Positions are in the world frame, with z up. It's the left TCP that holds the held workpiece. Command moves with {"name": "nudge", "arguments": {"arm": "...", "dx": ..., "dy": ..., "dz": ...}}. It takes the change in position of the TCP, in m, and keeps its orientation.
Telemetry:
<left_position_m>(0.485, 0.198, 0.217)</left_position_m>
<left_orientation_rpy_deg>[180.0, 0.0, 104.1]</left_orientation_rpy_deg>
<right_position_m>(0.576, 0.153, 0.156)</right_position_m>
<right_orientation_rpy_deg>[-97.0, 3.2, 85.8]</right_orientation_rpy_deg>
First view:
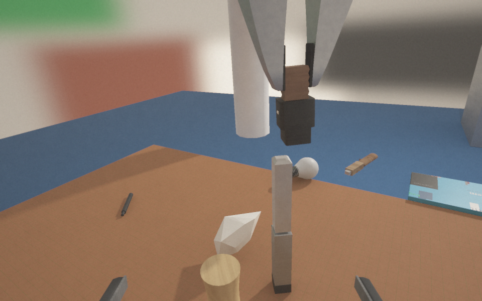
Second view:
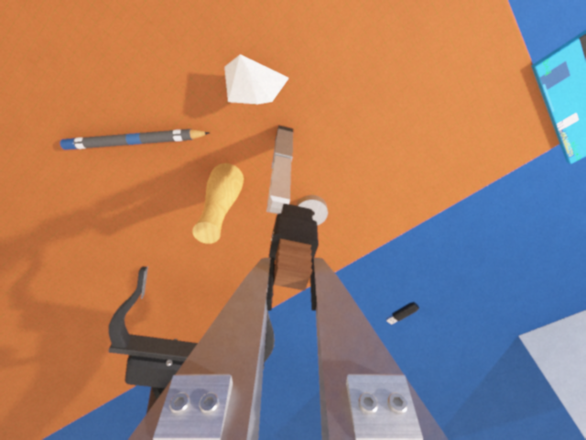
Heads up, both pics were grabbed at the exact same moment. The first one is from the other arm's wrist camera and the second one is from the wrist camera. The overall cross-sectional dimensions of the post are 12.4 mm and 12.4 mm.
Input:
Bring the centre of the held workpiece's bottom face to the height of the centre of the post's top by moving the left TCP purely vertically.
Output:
{"name": "nudge", "arguments": {"arm": "left", "dx": 0.000, "dy": 0.000, "dz": -0.011}}
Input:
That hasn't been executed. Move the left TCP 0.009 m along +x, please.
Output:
{"name": "nudge", "arguments": {"arm": "left", "dx": 0.009, "dy": 0.000, "dz": 0.000}}
